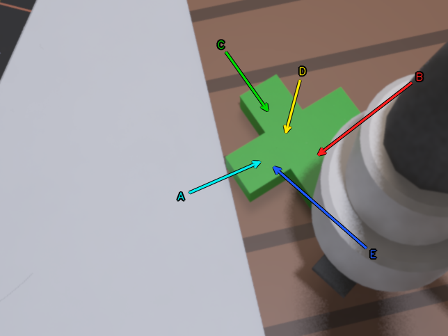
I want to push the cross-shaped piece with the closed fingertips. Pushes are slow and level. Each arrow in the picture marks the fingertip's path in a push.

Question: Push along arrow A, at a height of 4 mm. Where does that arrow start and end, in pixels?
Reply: From [189, 192] to [259, 162]

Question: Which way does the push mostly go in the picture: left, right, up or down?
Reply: right

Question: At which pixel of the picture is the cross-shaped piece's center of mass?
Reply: [295, 144]

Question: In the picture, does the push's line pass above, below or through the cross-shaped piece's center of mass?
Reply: Through it

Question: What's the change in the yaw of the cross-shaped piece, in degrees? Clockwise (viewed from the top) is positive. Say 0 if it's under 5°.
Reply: 0
